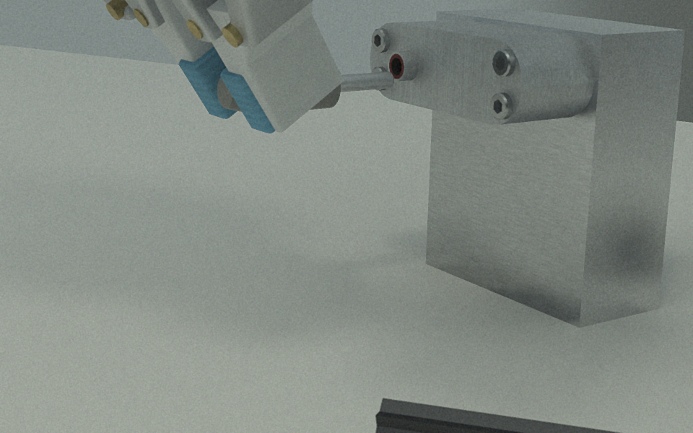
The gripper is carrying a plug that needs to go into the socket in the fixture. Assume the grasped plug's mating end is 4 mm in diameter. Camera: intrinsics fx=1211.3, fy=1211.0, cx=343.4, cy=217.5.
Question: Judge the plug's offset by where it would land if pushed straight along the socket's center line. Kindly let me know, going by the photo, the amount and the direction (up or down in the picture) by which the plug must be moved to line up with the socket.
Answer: Up, 3.1 mm
